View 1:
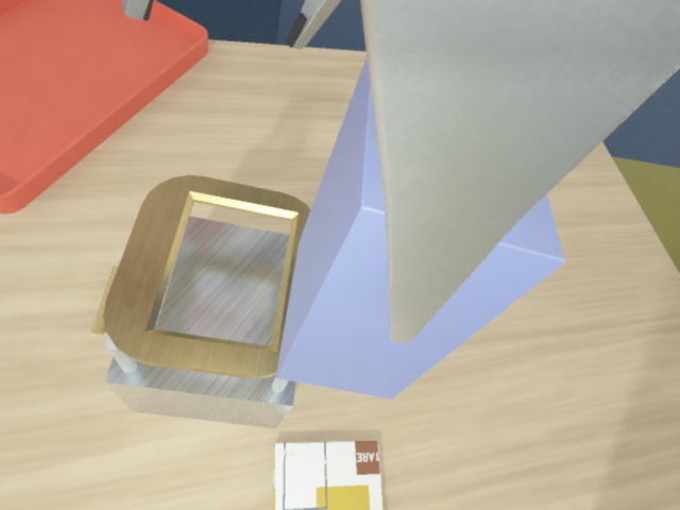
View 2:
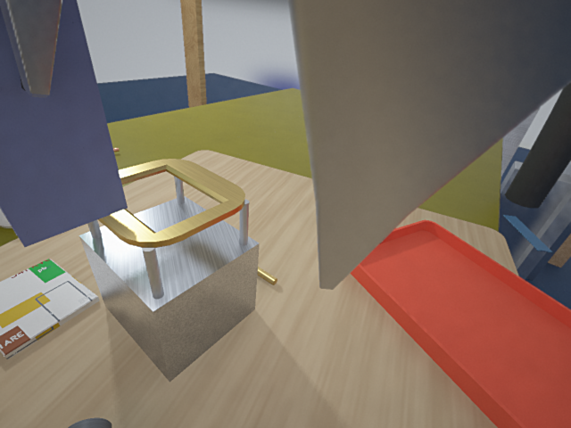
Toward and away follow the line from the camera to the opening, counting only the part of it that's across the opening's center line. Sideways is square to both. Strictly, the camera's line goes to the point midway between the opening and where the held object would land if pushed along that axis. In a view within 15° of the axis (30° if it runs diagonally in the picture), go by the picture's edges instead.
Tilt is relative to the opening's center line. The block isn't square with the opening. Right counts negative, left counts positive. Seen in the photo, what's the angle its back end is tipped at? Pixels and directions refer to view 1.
-2°

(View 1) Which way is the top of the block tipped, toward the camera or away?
away

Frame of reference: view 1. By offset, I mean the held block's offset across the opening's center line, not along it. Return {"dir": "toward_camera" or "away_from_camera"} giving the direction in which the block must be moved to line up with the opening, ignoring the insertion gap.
{"dir": "away_from_camera"}

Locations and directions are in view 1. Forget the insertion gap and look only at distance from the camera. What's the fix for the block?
Move it away from the camera.

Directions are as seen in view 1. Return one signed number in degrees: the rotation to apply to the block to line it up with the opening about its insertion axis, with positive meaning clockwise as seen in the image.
-2

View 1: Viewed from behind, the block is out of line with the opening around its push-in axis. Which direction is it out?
Clockwise

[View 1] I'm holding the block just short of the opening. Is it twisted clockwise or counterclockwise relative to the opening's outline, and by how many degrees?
Clockwise, 2 degrees.

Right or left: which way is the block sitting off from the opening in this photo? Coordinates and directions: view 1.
right
